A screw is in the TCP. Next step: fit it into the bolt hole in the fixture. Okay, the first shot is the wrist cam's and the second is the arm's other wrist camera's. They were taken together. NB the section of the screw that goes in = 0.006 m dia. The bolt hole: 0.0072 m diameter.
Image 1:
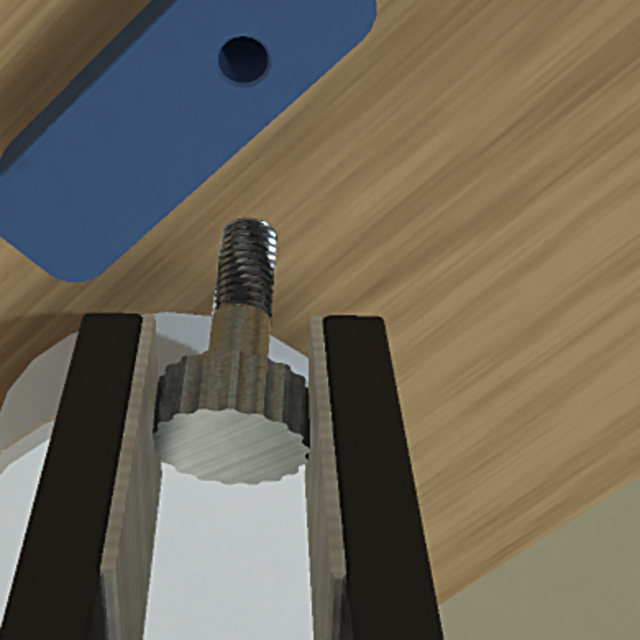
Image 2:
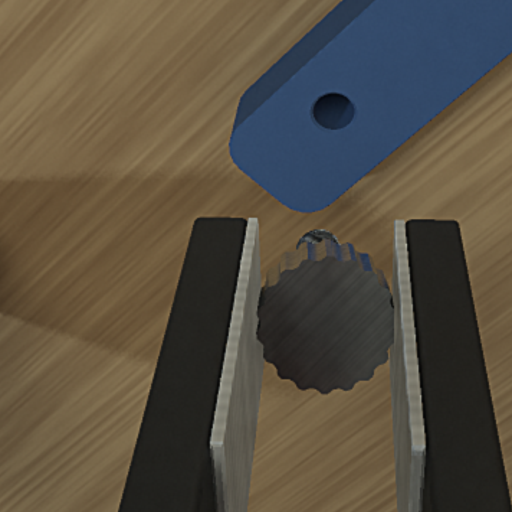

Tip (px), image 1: x=249, y=233
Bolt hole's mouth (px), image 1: x=243, y=61
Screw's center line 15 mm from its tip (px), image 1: x=238, y=357
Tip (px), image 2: x=318, y=250
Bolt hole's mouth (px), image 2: x=333, y=112
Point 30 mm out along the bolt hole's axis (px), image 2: x=330, y=215
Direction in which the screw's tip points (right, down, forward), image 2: [-0.05, -0.09, 0.99]
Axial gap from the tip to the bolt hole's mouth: 41.7 mm
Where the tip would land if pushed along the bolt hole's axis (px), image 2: x=326, y=98
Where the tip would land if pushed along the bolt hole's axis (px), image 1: x=251, y=79
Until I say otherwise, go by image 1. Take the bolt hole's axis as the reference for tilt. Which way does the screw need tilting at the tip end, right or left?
Left
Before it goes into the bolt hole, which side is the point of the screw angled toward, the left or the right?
It's angled toward the right.
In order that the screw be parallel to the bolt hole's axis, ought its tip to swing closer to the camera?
No
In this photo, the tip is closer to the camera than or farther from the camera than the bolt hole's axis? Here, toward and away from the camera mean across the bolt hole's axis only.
Farther
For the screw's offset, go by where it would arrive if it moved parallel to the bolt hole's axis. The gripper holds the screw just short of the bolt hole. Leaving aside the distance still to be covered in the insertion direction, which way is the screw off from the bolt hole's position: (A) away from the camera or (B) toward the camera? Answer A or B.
A
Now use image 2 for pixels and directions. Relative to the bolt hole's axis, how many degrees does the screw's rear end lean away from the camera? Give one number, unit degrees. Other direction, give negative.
-20
